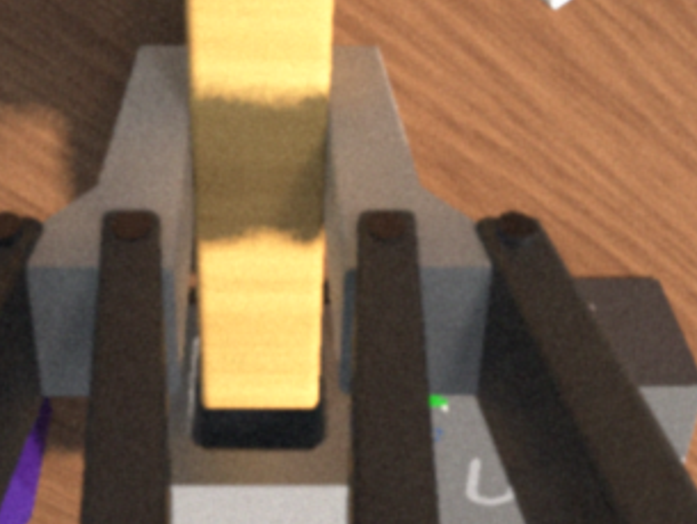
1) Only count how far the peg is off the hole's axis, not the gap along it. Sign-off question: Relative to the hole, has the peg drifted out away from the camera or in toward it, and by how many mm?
Out away from the camera, 3 mm
